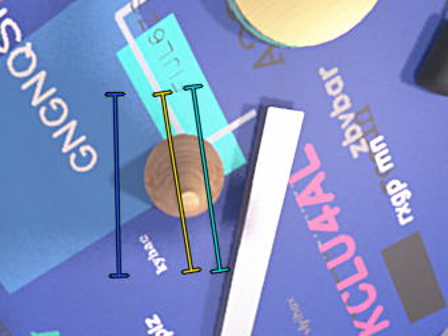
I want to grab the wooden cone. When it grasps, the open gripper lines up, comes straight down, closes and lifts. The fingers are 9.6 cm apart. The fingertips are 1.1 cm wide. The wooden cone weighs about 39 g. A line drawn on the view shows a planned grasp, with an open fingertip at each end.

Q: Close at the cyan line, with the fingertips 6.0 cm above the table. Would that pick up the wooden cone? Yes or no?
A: No
